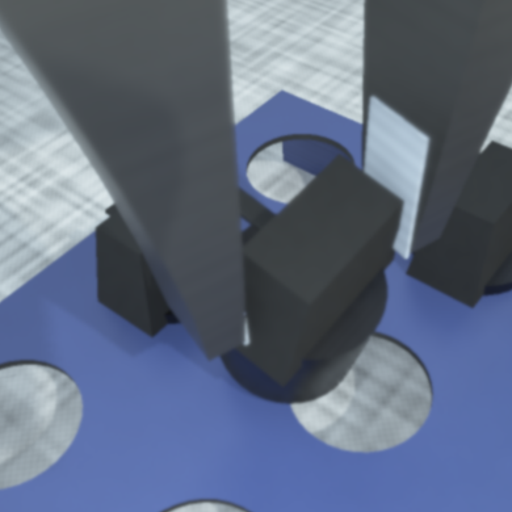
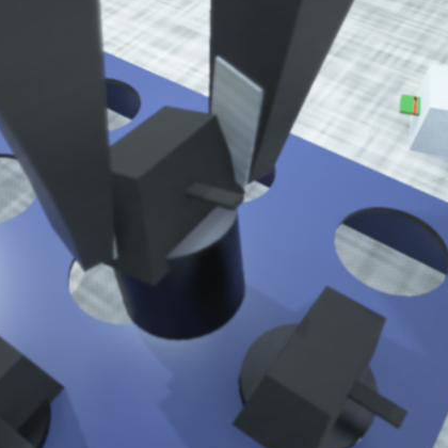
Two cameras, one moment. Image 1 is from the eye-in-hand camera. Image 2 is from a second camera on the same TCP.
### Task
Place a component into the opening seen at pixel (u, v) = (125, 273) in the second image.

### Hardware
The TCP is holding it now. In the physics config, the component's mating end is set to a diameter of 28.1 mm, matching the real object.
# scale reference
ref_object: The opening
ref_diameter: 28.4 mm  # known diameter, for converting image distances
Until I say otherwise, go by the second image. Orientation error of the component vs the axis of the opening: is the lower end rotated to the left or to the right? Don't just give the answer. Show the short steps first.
Lower end at (184, 295)
30 mm back along its center line: (162, 188)
If it were straight, that would be at (189, 210)
The difference has a component of 24.6 px to the left
At about 5.22 px/mm, that's 24.6 / 5.22 = 4.7 mm
Its rear end leans asin(4.7 / 30) = 9° that way, so its lower end points to the right
Answer: right
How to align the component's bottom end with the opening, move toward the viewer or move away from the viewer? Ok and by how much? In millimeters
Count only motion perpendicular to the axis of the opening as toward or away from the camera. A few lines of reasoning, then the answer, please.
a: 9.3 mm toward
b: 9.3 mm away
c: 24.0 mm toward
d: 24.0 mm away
The second image: lower end at (184, 295), opening at (125, 273)
The first image: lower end at (286, 339), opening at (359, 386)
Let g be the gap along the axis, d the offset away from the second image's camera, and s the offset to the right in the second image
s ≈ 14.2 mm
In the second image it looks -6.6 mm out along the axis: 0.57 g + 0.82 d - 0.08 s = -6.6
In the first image it looks 7.5 mm out along the axis: 0.54 g - 0.83 d - 0.16 s = 7.5
Solving: g = 3.8 mm, d = -9.3 mm
Answer: b
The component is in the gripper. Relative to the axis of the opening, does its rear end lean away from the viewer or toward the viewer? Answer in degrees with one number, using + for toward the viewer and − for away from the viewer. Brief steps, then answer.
Lower end at (184, 295)
30 mm back along its center line: (162, 188)
If it were straight, that would be at (189, 210)
The difference has a component of 26.0 px away from the viewer
At about 3.87 px/mm, that's 26.0 / 3.87 = 6.7 mm
Its rear end leans asin(6.7 / 30) = 13° that way, so its lower end points toward the viewer
Answer: -13
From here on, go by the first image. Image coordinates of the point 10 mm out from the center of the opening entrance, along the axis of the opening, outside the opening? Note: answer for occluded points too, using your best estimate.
(363, 357)
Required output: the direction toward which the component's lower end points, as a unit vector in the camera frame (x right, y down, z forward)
[-0.15, 0.41, 0.90]
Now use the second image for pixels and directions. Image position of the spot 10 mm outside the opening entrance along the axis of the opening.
(122, 249)
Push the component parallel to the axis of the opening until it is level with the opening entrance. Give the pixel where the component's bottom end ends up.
(184, 304)
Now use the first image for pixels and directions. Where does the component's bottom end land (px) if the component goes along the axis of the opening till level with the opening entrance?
(286, 350)
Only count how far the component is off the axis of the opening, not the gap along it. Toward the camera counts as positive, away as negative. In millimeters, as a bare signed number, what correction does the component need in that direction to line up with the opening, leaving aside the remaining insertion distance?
8.2
